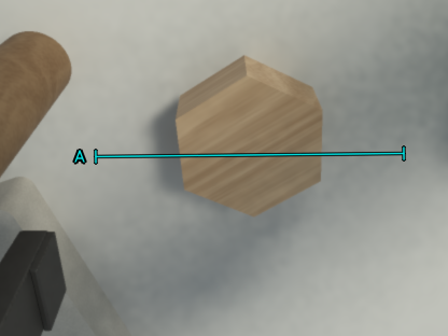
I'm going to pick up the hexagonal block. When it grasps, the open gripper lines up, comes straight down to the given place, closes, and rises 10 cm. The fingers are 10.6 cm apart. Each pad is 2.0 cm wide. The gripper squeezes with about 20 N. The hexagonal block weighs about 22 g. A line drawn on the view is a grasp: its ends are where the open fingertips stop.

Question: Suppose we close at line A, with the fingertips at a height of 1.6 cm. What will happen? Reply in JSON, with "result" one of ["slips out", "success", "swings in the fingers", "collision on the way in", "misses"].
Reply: {"result": "success"}
